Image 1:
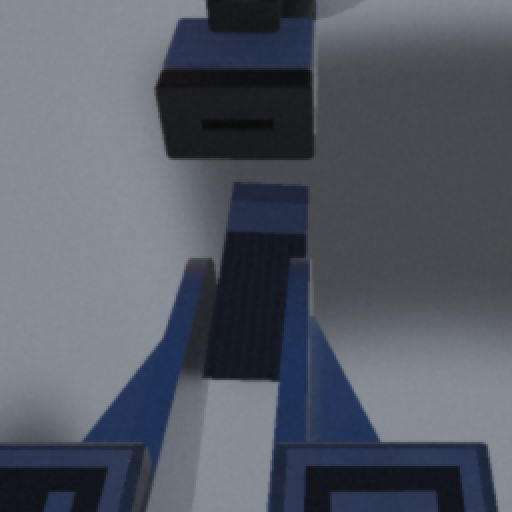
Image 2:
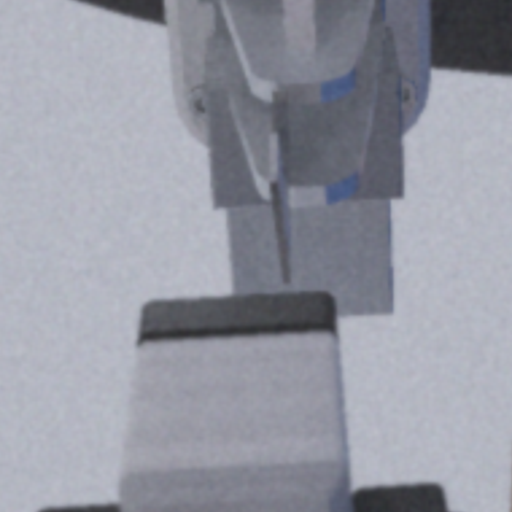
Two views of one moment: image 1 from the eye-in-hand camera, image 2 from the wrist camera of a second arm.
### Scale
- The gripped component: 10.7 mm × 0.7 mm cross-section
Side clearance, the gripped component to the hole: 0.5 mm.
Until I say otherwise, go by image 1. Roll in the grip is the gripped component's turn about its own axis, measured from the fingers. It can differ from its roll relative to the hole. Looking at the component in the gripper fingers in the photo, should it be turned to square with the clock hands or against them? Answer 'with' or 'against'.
against

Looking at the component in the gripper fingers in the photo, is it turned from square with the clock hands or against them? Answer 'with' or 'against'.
with

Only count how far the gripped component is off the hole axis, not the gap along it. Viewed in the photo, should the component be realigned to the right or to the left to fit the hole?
Left

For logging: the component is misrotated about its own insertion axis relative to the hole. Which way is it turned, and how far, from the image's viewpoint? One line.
clockwise 4 degrees

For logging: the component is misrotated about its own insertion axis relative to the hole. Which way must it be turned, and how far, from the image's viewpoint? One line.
counterclockwise 4 degrees

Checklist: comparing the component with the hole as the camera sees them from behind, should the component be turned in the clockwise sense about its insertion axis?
No

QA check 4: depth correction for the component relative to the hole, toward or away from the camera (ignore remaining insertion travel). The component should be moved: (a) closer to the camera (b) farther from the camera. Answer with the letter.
b

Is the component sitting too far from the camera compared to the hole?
No
